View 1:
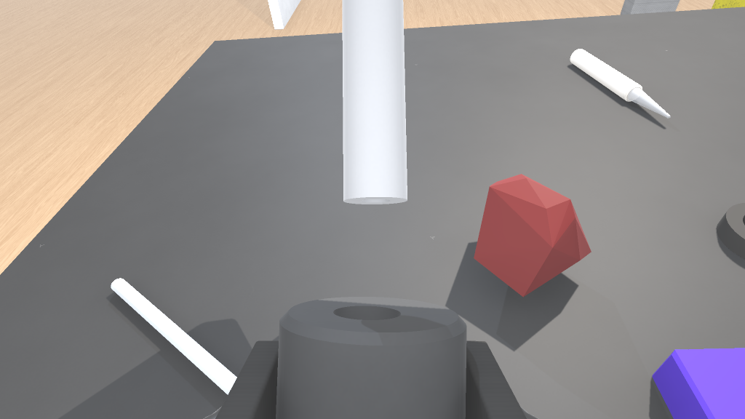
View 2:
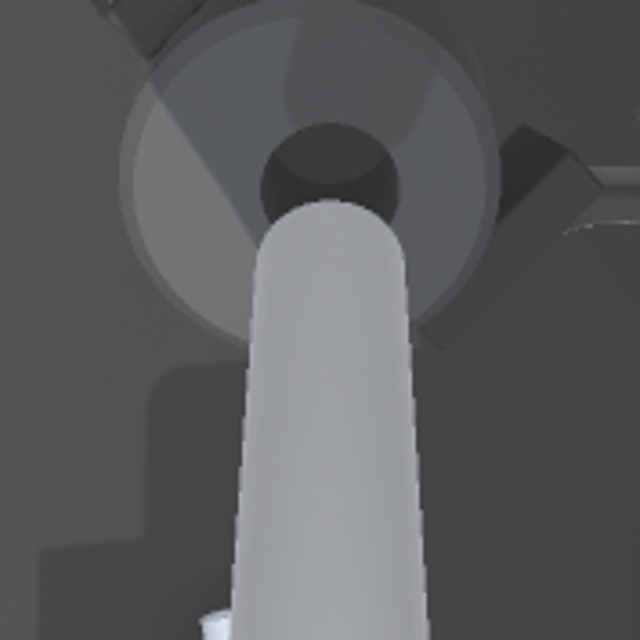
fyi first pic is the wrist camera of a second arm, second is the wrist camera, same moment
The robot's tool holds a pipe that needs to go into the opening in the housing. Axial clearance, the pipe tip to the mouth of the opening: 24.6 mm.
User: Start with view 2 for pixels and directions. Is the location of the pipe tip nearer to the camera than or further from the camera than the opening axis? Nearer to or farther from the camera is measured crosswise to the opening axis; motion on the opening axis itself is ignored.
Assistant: Nearer

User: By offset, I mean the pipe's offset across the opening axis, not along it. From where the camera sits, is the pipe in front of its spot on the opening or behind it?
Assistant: in front

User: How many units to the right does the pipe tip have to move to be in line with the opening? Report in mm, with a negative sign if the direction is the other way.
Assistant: +0.1

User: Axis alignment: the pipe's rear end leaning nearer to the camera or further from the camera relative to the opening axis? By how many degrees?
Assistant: Further, 3°

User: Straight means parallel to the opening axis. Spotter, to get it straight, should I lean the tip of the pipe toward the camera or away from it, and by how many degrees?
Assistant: Away from the camera, 3°

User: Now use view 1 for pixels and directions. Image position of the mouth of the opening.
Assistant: (367, 312)

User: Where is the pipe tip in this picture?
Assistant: (375, 200)

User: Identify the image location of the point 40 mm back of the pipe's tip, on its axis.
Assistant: (373, 28)

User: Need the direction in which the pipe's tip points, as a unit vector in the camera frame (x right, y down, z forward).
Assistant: [0.01, 1.00, -0.09]

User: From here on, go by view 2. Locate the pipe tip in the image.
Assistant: (330, 269)

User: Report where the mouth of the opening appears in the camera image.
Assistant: (330, 190)

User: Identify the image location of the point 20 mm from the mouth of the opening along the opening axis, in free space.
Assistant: (330, 265)

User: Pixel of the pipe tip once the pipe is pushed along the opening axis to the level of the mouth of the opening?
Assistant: (329, 176)

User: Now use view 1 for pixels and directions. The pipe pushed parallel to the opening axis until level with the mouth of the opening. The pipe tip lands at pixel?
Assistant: (372, 313)
